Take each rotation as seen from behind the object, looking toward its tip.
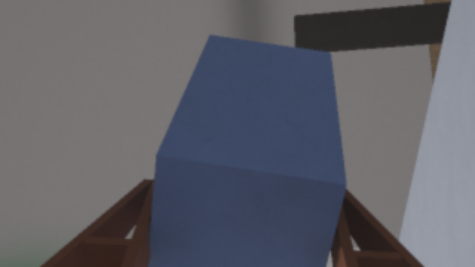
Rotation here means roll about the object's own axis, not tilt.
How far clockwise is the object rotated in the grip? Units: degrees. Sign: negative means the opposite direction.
5
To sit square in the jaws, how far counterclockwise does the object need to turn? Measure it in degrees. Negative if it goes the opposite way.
5
